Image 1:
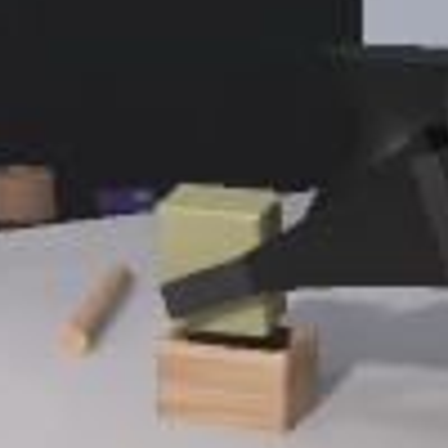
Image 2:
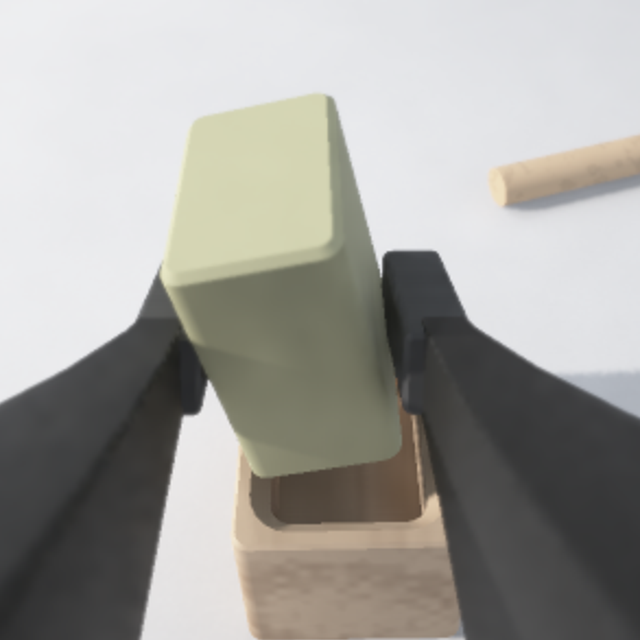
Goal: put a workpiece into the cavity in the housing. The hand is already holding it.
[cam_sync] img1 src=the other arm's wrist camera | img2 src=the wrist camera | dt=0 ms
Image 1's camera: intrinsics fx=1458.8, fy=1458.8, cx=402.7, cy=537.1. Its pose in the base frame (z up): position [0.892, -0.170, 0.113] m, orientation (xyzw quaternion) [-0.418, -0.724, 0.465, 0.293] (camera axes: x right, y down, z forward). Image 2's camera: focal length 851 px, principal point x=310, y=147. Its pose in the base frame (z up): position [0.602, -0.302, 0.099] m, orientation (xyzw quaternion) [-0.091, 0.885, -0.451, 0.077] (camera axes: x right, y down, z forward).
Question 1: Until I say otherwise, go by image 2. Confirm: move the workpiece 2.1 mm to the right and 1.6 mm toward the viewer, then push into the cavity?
Not yet. Swing the workpiece's rear end 10.4 deg to the right, pivoting on its leading end. Then make that move, and guide it straight in.
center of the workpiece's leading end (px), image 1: x=228, y=319
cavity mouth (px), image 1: x=238, y=334
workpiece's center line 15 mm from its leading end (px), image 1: x=223, y=259
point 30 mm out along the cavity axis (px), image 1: x=236, y=206
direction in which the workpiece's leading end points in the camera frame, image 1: [0.01, 0.83, 0.55]
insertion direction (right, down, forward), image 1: [-0.04, 0.92, 0.40]
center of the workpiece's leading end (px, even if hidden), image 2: x=324, y=374
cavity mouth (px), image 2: x=345, y=407
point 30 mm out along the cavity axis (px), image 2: x=336, y=203
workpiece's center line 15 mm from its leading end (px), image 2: x=291, y=281
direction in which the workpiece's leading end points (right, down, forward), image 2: [0.23, 0.79, 0.57]
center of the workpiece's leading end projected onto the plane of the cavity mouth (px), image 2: x=326, y=396
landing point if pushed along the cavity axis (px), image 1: x=228, y=336

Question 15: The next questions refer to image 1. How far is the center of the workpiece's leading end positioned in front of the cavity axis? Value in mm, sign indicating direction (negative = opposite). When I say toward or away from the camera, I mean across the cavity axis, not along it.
1.4

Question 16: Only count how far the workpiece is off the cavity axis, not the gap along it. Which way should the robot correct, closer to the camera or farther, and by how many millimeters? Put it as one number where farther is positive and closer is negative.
+1.4 mm
